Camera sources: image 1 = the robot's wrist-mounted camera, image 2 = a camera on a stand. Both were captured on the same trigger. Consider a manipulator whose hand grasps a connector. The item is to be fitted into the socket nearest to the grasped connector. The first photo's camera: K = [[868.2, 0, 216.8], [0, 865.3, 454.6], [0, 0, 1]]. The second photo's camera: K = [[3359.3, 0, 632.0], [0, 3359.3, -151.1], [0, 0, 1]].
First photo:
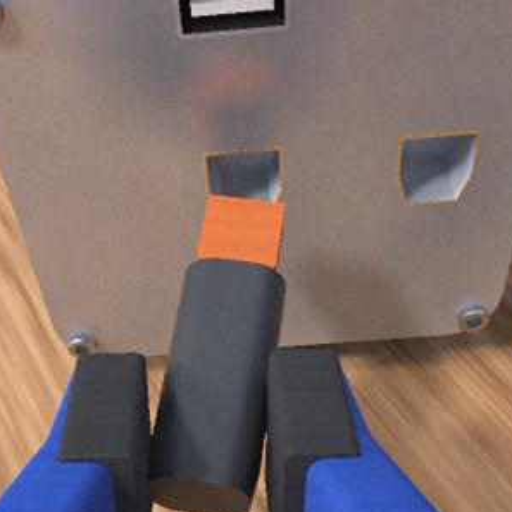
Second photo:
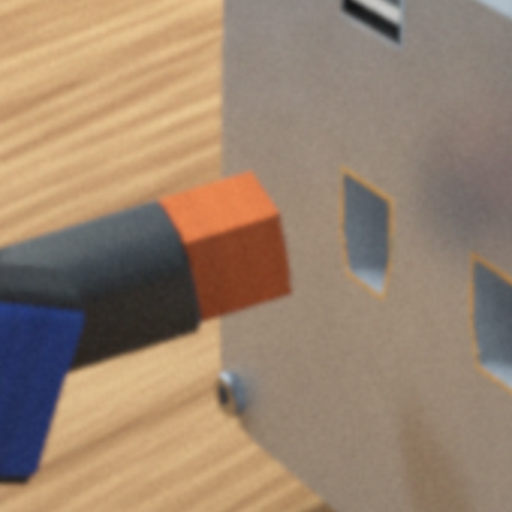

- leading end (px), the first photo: (246, 224)
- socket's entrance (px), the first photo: (244, 185)
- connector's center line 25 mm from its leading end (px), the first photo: (225, 346)
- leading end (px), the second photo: (274, 235)
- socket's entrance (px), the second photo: (366, 235)
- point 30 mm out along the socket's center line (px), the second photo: (166, 274)
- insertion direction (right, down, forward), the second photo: [0.84, -0.11, 0.54]
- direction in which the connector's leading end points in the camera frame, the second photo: [0.91, -0.26, 0.31]
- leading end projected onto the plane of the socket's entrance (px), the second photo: (366, 217)
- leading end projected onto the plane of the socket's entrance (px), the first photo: (243, 174)
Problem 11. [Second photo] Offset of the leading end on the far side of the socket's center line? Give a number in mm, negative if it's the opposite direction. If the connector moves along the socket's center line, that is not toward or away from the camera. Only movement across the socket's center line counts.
-1.0
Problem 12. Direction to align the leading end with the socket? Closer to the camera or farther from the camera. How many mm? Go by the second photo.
1.0 mm farther
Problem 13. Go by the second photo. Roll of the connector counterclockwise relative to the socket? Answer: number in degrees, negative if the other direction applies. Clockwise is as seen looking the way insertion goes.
-5
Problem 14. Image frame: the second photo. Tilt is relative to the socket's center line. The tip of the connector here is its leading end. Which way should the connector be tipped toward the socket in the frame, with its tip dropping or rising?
dropping
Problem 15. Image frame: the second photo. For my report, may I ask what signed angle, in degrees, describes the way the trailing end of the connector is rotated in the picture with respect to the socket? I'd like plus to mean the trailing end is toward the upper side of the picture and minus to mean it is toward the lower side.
-6°
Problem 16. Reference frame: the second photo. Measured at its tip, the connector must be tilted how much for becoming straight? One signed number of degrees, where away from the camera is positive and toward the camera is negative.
+15°
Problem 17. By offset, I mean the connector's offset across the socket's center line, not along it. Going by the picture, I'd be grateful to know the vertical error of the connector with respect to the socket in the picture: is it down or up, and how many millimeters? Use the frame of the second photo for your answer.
Up, 2.3 mm
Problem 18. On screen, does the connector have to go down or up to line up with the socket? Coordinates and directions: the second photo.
Down
